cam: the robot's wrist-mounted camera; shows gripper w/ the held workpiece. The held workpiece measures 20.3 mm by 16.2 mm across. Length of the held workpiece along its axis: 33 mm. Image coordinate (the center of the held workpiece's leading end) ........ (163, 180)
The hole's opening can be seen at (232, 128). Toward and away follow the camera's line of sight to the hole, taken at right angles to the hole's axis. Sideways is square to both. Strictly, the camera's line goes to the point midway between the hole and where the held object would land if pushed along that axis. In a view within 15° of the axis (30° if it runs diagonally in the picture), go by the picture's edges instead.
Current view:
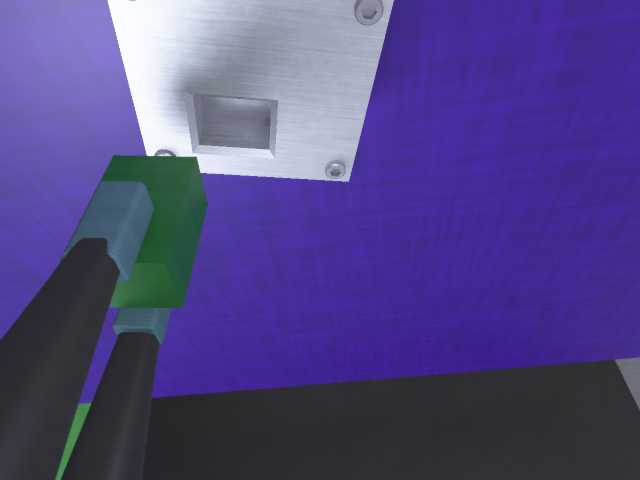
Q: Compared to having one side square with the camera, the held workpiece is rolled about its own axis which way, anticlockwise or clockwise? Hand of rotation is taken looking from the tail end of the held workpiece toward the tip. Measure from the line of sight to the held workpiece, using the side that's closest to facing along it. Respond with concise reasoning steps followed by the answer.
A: Across its tip, its midline runs from (124, 180) to (202, 181)
Square to the camera, that would run from (122, 166) to (201, 194)
So it's rolled about 27° anticlockwise
So: anticlockwise

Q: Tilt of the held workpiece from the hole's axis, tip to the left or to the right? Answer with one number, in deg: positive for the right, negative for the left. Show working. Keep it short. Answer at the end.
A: Tip at (163, 180)
30 mm back along its center line: (130, 274)
If it were straight, that would be at (138, 278)
The difference has a component of 8.5 px to the left
At about 5.02 px/mm, that's 8.5 / 5.02 = 1.7 mm
Its tail end leans asin(1.7 / 30) = 3° that way, so its tip points to the right
So: 3

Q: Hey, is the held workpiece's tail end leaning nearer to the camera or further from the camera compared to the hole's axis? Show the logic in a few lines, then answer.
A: Tip at (163, 180)
30 mm back along its center line: (130, 274)
If it were straight, that would be at (138, 278)
The difference has a component of 2.8 px nearer to the camera
At about 2.45 px/mm, that's 2.8 / 2.45 = 1.1 mm
Its tail end leans asin(1.1 / 30) = 2° that way, so its tip points further from the camera
So: nearer

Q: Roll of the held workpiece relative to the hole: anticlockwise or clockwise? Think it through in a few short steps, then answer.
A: Across its tip, its midline runs from (124, 180) to (202, 181)
Matched to the hole, that would run from (123, 177) to (203, 184)
So it's rolled about 5° anticlockwise
So: anticlockwise

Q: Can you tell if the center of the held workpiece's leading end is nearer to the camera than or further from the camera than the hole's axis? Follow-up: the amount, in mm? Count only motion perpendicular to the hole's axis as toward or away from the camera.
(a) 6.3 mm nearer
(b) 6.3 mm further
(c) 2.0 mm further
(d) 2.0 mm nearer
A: b

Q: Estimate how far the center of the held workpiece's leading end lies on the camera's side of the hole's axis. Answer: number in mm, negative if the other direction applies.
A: -6.3

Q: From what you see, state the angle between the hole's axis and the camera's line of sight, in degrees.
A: 38°

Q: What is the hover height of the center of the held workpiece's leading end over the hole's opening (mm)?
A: 20.3 mm

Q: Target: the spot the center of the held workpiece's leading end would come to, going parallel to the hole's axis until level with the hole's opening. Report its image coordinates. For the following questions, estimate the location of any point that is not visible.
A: (176, 131)
